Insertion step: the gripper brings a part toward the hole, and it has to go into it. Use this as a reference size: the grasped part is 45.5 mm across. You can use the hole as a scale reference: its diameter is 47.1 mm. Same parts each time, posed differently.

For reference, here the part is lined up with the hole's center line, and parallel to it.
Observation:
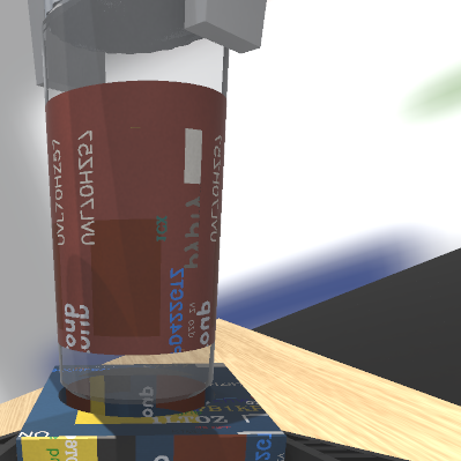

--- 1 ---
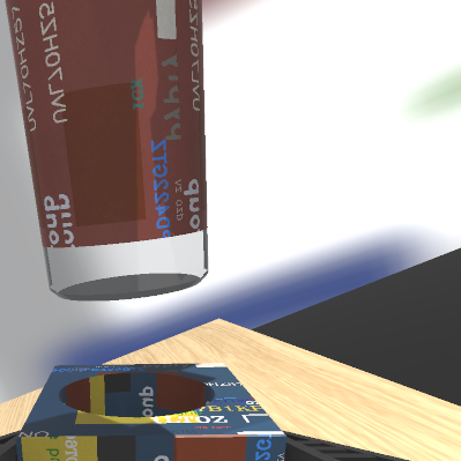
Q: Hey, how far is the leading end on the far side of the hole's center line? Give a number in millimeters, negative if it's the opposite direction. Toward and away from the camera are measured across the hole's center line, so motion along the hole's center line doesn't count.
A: 2.8

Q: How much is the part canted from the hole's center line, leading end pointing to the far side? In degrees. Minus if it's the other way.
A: 4.7

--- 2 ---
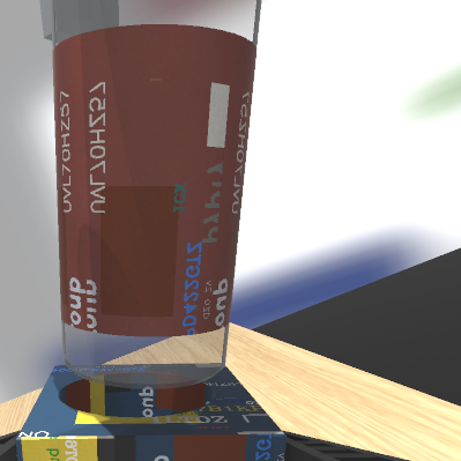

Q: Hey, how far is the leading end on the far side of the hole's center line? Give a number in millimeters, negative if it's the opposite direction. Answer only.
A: -6.7

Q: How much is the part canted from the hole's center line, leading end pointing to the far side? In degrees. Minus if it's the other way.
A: 3.9

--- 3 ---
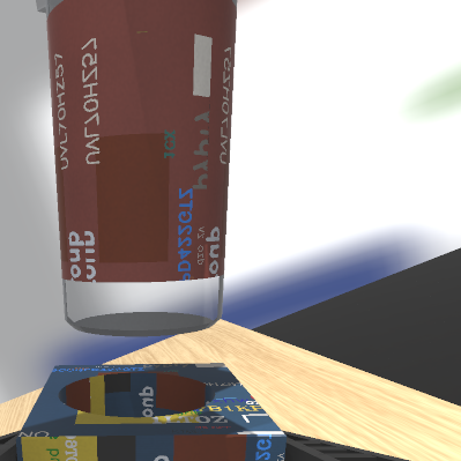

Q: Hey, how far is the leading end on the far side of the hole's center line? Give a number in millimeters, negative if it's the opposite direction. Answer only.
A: 2.1

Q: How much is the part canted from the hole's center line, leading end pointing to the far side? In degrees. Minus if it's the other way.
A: 1.2

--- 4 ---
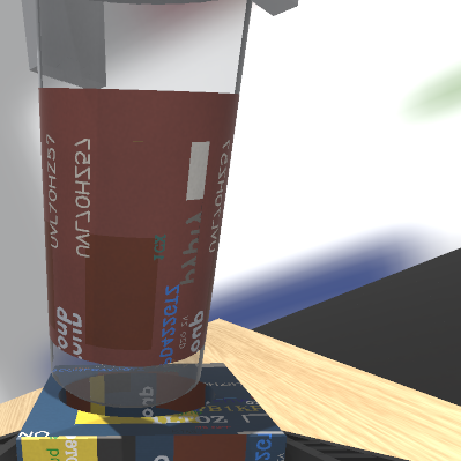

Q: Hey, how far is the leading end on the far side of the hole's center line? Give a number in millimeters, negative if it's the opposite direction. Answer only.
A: 3.6

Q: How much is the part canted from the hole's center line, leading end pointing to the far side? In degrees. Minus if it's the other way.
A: 13.3
